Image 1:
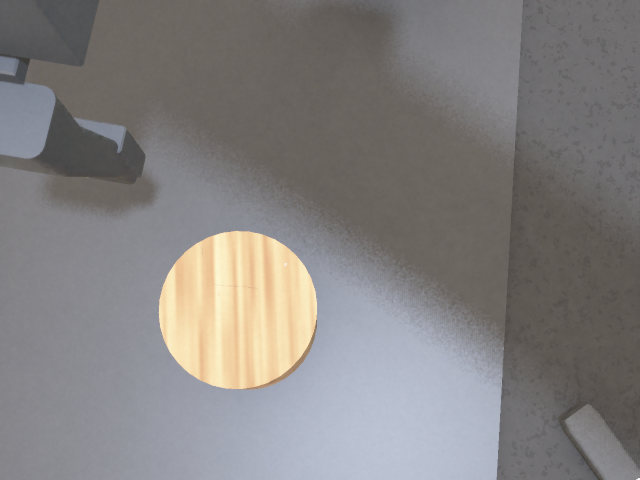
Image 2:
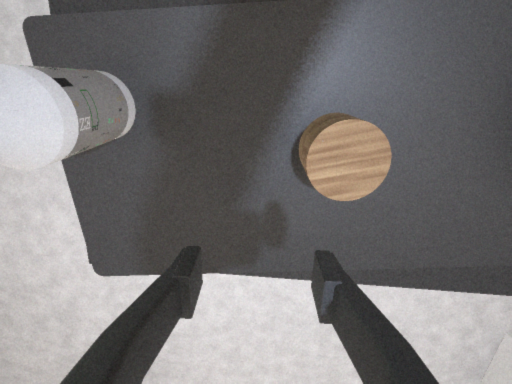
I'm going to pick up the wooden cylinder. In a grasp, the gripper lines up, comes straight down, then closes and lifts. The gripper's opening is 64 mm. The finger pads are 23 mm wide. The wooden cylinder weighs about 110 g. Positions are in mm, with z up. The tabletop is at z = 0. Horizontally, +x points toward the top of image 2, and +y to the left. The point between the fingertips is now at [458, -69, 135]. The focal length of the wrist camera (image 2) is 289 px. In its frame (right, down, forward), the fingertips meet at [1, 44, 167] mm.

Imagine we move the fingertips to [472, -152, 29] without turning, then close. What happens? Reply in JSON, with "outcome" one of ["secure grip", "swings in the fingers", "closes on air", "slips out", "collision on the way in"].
{"outcome": "collision on the way in"}

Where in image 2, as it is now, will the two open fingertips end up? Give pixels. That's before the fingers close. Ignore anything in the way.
[316, 184] and [388, 186]

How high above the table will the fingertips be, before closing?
29 mm

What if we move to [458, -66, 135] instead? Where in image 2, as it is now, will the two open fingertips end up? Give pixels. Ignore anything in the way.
[198, 265] and [308, 269]

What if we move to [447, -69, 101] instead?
[212, 250] and [303, 253]

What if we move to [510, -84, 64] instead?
[236, 150] and [322, 153]

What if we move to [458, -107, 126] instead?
[268, 257] and [374, 260]

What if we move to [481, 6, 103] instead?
[98, 206] and [194, 209]

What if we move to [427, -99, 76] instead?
[257, 255] and [336, 257]

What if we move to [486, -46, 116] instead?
[167, 207] and [272, 210]
